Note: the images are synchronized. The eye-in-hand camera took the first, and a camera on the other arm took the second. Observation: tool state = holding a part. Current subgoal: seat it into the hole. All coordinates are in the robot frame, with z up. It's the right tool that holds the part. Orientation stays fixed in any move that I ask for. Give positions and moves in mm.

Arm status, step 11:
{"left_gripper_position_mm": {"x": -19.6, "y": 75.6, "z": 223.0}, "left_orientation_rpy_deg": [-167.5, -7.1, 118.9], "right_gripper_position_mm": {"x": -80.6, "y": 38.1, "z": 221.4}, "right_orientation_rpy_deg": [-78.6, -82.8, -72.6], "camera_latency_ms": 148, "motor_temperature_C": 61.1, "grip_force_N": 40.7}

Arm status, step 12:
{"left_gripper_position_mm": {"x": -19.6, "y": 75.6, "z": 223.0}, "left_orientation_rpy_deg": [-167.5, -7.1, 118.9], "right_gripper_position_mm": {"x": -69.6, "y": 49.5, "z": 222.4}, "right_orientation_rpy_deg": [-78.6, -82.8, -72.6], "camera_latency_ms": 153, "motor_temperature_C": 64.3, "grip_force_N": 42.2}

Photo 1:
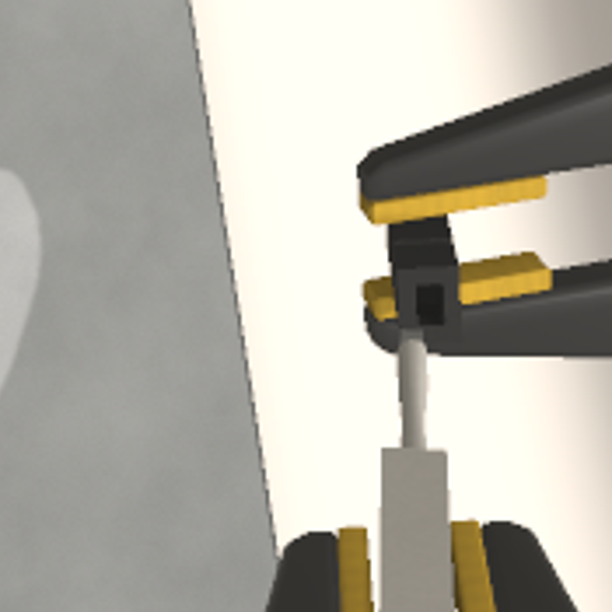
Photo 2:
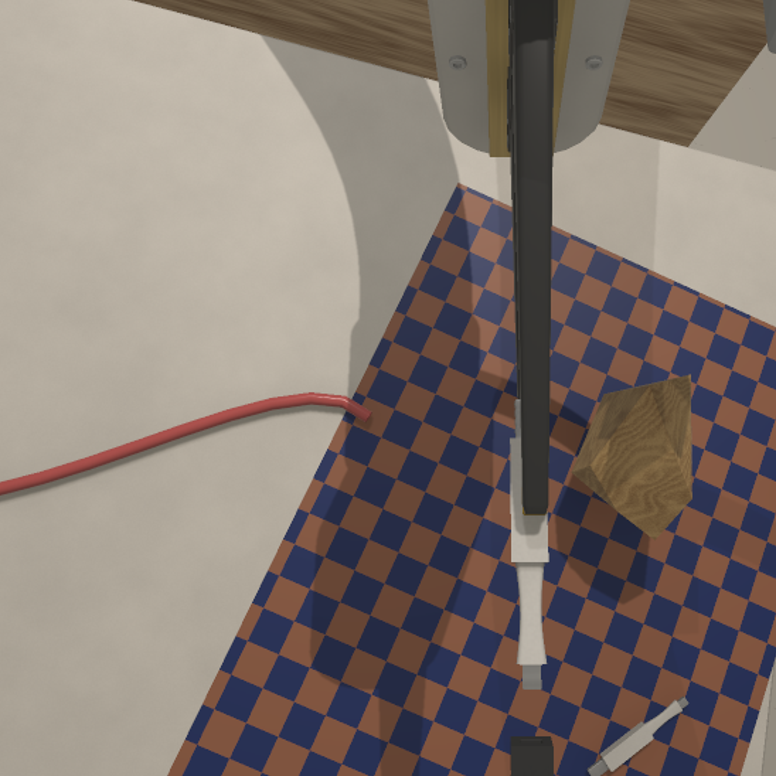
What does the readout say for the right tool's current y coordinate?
49.5
